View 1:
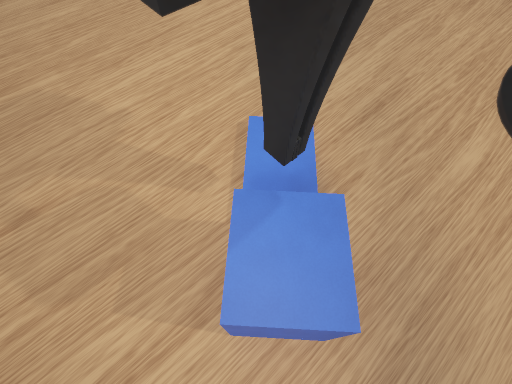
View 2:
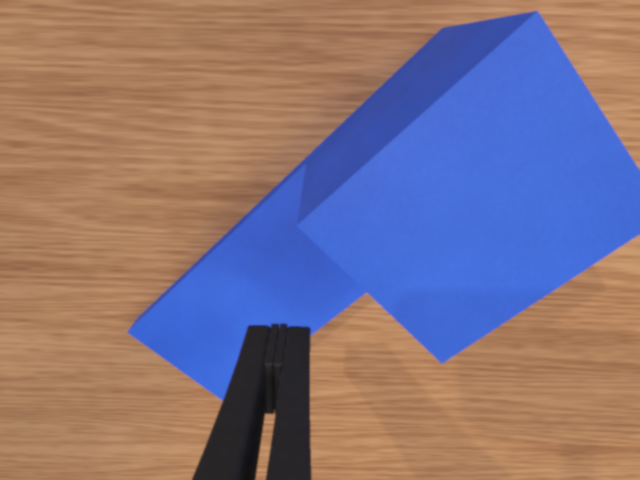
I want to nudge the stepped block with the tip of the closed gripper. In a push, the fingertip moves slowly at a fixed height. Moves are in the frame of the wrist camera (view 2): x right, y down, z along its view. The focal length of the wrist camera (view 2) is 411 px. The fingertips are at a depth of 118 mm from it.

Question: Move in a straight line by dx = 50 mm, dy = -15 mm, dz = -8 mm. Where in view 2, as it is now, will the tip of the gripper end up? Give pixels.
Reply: [464, 297]

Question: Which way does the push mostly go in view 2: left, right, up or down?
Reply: right

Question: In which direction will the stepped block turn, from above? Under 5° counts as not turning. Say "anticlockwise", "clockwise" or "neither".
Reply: anticlockwise
